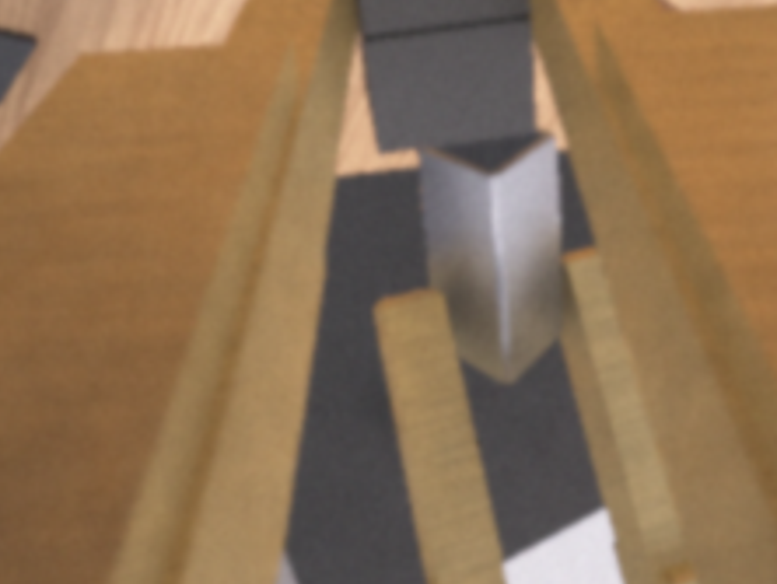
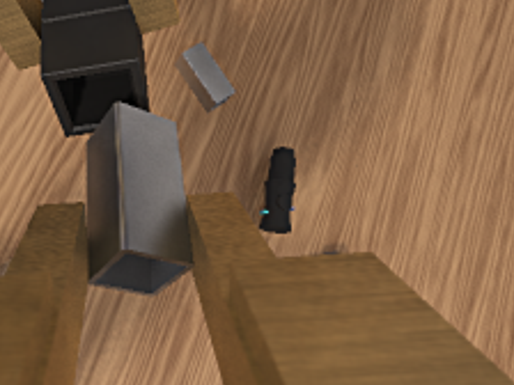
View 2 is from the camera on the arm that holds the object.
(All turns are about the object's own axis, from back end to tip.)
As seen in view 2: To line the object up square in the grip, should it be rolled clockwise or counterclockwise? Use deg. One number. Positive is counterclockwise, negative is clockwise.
+31.7
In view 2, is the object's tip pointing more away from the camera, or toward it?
Away
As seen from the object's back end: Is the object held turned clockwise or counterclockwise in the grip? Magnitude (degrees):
31.7 degrees clockwise
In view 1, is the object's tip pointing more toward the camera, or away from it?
Toward
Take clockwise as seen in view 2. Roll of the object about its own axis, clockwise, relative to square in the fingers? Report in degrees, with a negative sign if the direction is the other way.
+31.7
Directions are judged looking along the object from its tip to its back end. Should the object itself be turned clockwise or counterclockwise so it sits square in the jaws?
Clockwise
